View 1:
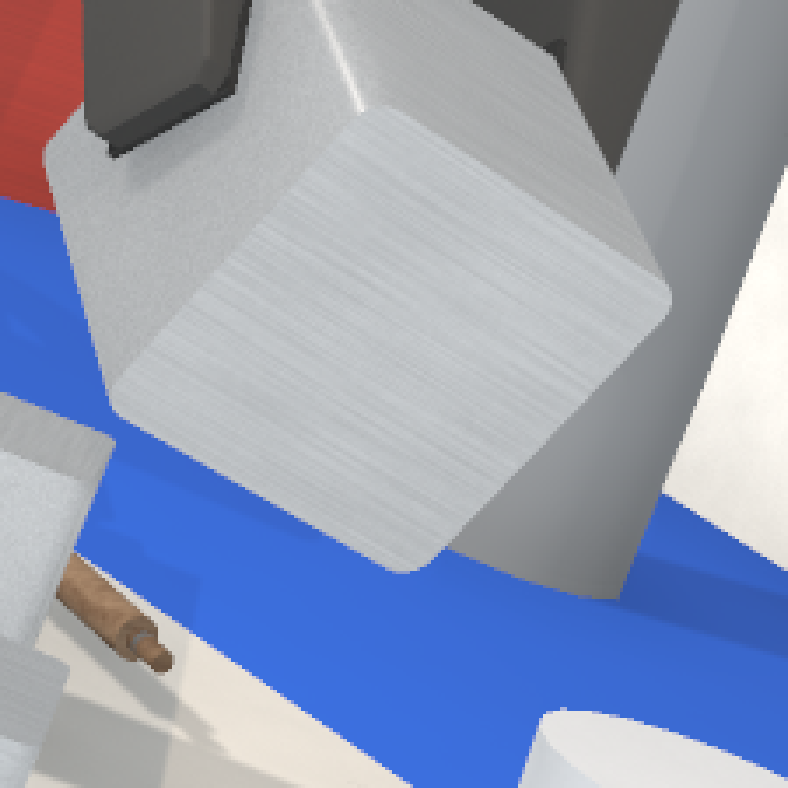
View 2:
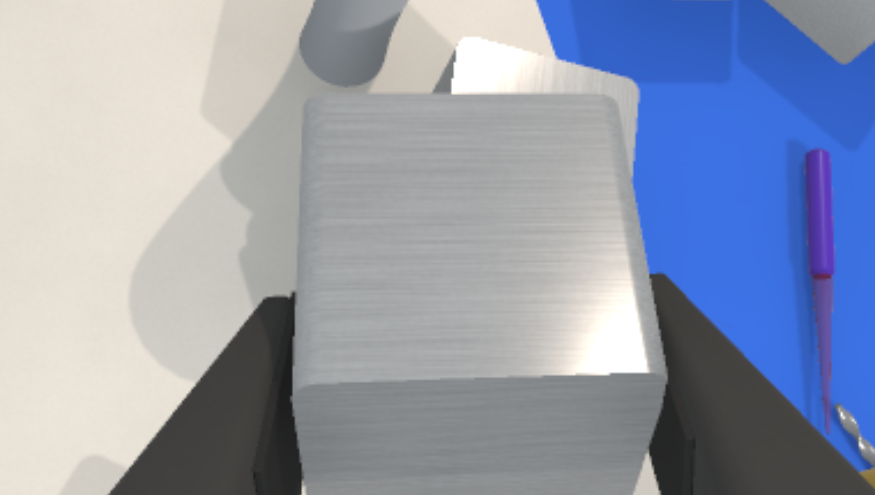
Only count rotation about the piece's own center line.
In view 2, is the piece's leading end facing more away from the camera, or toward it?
Away
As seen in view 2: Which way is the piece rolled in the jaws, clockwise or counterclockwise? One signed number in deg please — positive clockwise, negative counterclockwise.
4
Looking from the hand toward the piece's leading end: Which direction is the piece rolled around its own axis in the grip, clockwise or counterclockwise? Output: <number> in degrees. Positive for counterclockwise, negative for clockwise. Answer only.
-4
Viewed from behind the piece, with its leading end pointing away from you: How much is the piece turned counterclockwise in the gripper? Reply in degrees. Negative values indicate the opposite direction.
-4
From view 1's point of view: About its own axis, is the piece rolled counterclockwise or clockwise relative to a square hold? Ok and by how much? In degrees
Counterclockwise, 4°
